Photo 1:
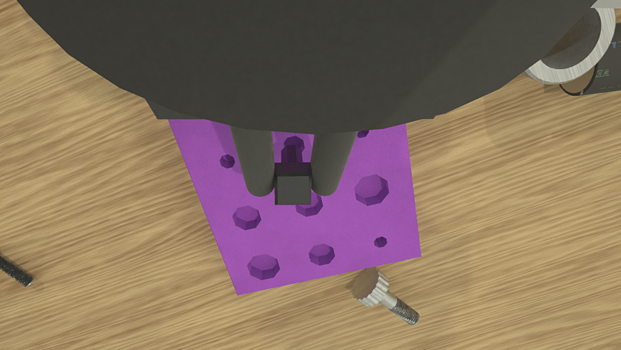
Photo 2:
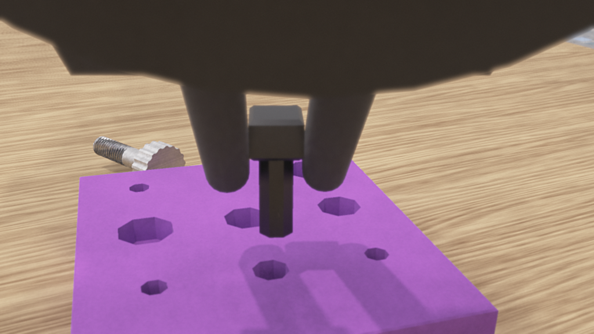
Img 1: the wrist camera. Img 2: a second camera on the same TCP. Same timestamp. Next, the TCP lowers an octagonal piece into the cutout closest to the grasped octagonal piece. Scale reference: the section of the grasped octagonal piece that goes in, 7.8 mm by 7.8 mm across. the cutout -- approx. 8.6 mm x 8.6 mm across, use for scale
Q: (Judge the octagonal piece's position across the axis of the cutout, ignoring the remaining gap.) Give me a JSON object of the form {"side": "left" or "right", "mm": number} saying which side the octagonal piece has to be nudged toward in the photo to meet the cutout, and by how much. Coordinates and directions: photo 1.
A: {"side": "right", "mm": 1.1}
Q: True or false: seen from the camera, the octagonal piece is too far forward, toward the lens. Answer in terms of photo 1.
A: True
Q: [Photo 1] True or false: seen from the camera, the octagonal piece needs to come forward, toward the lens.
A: False
